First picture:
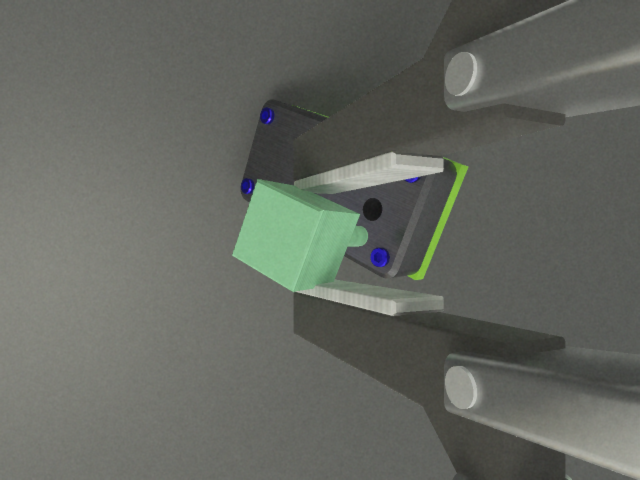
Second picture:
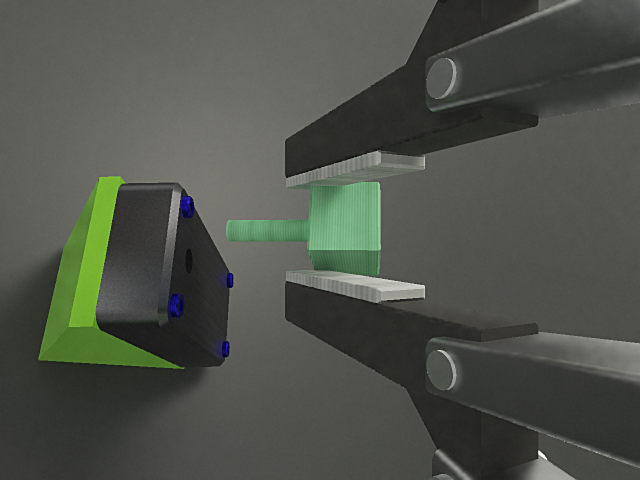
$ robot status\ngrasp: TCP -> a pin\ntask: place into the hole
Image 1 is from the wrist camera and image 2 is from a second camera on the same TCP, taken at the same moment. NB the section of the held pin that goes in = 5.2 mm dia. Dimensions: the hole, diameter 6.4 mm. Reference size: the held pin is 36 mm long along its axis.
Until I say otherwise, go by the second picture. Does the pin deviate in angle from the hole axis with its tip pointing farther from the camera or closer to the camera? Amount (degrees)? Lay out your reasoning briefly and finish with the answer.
If it were straight, the pin would be seen about 79° from end-on
It's seen about 72° from end-on
Its back end leans 79 - 72 = 7° closer to the camera, so its tip points farther from the camera
Final answer: 7 degrees farther

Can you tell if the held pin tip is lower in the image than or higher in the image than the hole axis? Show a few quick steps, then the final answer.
Tip at (229, 230), hole at (189, 261)
Gap along the axis ≈ 10.5 mm
Pushed straight in, it lands at (185, 231)
Its miss has a component of 29.6 px up in the image
Scale that way ≈ 4.11 px/mm
Offset = 29.6 / 4.11 = 7.2 mm
Final answer: Higher

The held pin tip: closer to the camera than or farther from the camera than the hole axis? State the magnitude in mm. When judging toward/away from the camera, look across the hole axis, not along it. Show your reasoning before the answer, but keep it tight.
The second picture: tip at (229, 230), hole at (189, 261)
The first picture: tip at (358, 236), hole at (372, 209)
Let g be the gap along the axis, d the offset away from the second picture's camera, and s the offset downward in the second picture
s ≈ -7.2 mm
In the second picture it looks 9.3 mm out along the axis: 0.96 g + 0.27 d + 0.01 s = 9.3
In the first picture it looks 2.9 mm out along the axis: 0.54 g + 0.84 d + 0.07 s = 2.9
Solving: g = 10.5 mm, d = -2.7 mm
Final answer: 2.7 mm closer

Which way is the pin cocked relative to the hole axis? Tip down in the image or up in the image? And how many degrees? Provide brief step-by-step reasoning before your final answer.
Tip at (229, 230)
30 mm back along its center line: (354, 230)
If it were straight, that would be at (354, 228)
The difference has a component of 2.5 px down in the image
At about 4.23 px/mm, that's 2.5 / 4.23 = 0.6 mm
Its back end leans asin(0.6 / 30) = 1° that way, so its tip points up in the image
Final answer: 1 degree up
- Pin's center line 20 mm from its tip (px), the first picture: (317, 235)
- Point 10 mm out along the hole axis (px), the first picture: (351, 208)
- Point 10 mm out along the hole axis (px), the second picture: (229, 260)
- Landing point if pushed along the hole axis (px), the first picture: (380, 235)

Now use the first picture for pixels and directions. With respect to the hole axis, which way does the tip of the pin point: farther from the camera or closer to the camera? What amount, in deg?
8 degrees farther

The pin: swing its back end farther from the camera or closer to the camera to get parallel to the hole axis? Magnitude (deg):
8 degrees farther
